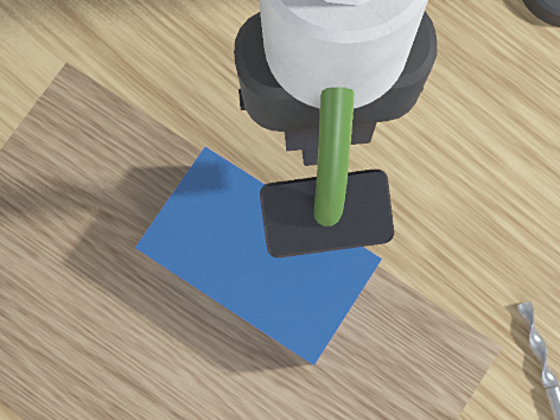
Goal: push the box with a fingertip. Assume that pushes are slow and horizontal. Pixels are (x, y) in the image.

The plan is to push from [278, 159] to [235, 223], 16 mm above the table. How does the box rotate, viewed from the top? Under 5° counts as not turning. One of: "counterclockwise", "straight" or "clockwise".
counterclockwise
